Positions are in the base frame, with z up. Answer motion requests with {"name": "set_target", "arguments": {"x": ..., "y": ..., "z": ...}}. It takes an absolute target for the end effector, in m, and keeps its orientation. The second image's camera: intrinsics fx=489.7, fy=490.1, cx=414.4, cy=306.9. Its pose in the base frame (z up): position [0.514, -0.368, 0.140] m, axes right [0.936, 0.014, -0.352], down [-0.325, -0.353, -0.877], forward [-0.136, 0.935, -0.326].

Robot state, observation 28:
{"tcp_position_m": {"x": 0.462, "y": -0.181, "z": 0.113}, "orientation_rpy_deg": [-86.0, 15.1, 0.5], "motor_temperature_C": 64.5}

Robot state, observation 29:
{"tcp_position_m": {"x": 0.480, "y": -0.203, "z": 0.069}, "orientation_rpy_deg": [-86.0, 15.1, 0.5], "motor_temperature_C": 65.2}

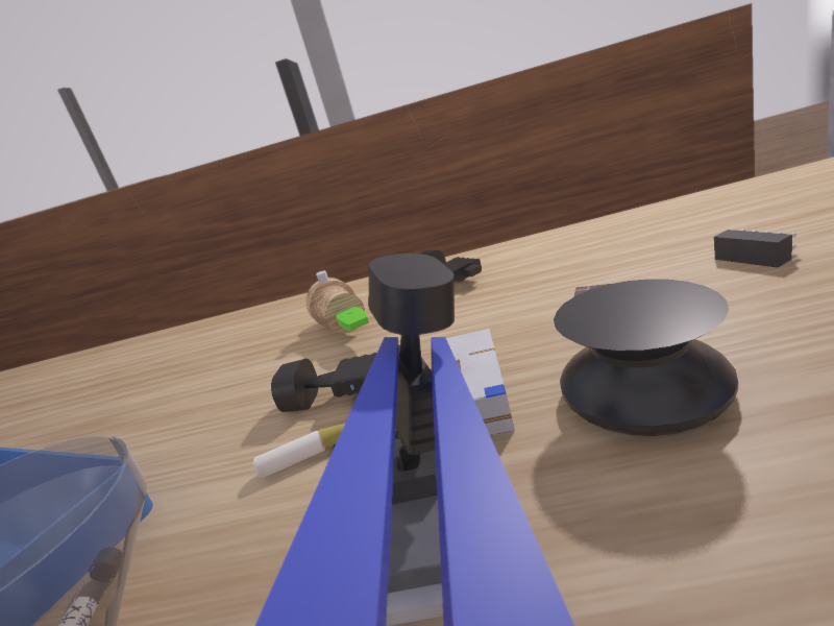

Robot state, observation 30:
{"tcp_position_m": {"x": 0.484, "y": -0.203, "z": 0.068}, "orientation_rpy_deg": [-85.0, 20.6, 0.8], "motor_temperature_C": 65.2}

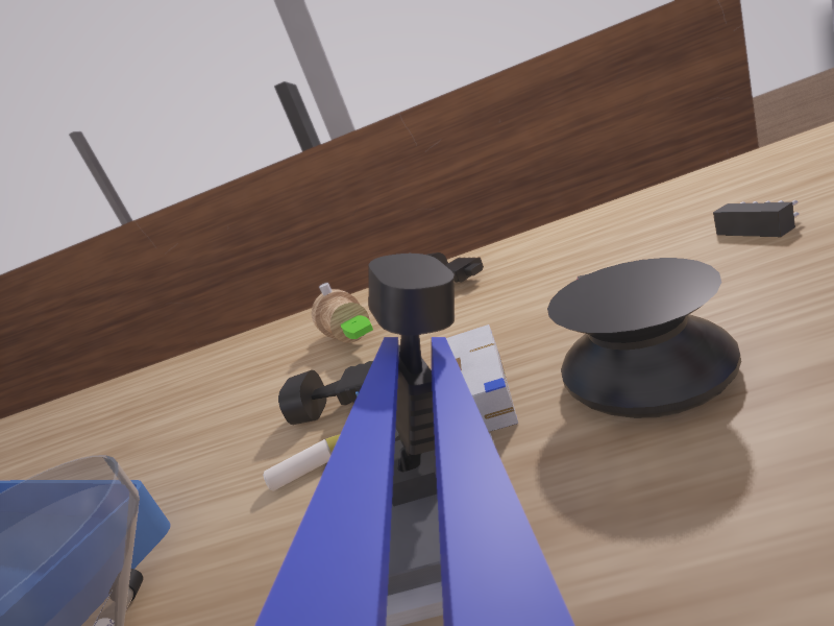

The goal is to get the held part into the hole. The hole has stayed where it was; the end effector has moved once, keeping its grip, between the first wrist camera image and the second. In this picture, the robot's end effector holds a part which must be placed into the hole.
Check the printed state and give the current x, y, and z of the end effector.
{"x": 0.484, "y": -0.203, "z": 0.068}

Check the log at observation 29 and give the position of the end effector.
{"x": 0.480, "y": -0.203, "z": 0.069}

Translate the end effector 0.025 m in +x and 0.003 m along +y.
{"name": "set_target", "arguments": {"x": 0.509, "y": -0.200, "z": 0.068}}
